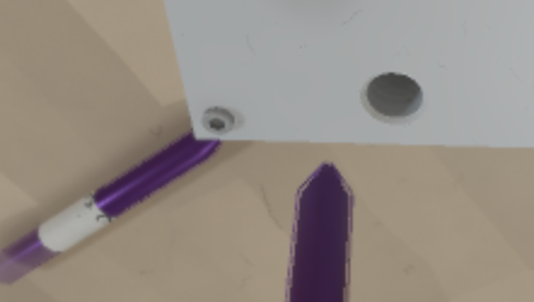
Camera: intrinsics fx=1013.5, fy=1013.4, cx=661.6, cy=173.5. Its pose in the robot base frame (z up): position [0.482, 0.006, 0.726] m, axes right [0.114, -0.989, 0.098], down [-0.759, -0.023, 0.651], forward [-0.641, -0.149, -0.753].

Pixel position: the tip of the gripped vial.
(327, 166)

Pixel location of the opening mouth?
(394, 98)

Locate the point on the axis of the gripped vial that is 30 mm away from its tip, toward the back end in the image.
(318, 284)

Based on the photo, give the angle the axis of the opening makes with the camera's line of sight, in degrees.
37°

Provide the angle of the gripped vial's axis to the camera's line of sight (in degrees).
39°

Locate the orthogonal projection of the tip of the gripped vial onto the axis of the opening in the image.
(379, 184)

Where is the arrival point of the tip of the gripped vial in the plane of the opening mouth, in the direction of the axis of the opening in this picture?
(347, 80)

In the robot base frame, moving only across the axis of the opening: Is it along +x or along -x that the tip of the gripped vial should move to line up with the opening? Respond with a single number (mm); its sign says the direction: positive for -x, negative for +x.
4.2

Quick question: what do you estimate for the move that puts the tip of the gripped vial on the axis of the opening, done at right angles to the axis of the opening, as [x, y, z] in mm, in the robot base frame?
[-4.2, -9.0, 0.0]

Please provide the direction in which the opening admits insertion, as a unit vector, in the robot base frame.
[0.00, 0.00, -1.00]

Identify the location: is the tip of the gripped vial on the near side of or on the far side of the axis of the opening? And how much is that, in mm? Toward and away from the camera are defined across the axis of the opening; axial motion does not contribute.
Near side, 2.1 mm

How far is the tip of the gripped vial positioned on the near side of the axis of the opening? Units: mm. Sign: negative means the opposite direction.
2.1

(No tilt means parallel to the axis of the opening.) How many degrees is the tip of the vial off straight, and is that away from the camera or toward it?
2°, away from the camera

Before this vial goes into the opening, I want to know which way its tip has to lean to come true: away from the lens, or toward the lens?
Toward the lens

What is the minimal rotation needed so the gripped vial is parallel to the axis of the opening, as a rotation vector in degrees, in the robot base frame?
[-6, -1, 0]

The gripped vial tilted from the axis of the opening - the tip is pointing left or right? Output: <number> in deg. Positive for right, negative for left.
-5

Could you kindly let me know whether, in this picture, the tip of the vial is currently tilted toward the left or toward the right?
The tip is tilted toward the left.
